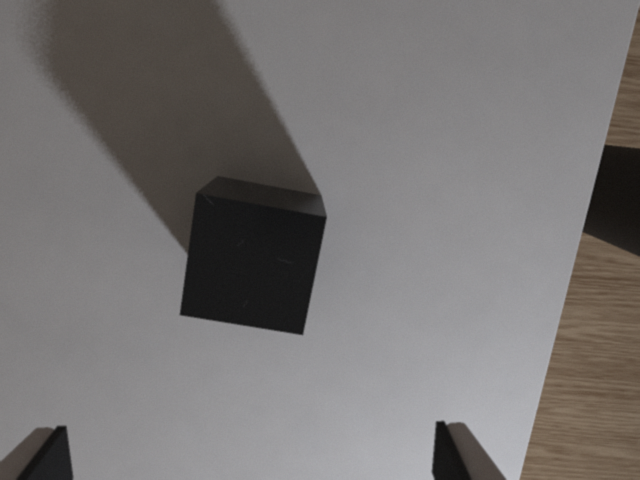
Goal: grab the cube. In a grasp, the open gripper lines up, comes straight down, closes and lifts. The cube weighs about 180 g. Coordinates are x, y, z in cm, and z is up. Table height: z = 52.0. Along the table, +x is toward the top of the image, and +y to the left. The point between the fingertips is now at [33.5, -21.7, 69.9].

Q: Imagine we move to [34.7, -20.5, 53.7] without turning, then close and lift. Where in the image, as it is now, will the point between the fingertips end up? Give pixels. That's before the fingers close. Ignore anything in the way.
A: [257, 230]

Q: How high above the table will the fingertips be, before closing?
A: 1.7 cm

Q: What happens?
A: It's held firmly, and lifts cleanly.
